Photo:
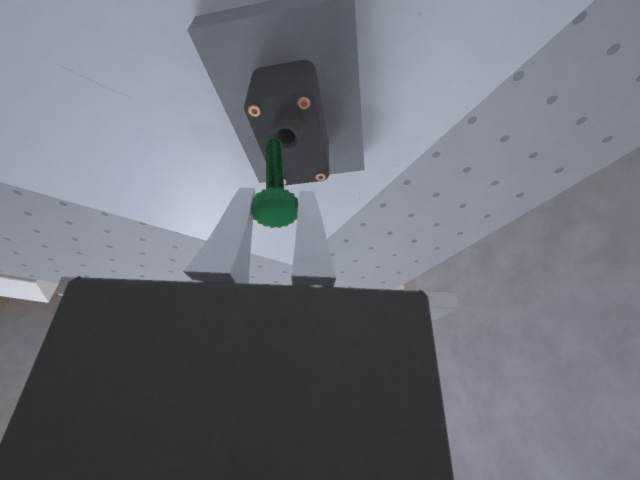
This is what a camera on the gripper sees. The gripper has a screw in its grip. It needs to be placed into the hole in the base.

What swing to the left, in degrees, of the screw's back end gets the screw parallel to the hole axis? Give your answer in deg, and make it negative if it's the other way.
+6

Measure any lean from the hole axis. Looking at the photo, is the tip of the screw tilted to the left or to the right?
To the left.

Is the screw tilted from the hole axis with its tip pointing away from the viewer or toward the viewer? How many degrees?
1 degree away
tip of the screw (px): (273, 144)
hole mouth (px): (286, 138)
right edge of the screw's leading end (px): (281, 145)
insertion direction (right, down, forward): [0.00, -0.83, 0.56]
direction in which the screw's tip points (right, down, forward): [-0.10, -0.82, 0.56]
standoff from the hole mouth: 4.8 mm
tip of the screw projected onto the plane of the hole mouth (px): (274, 138)
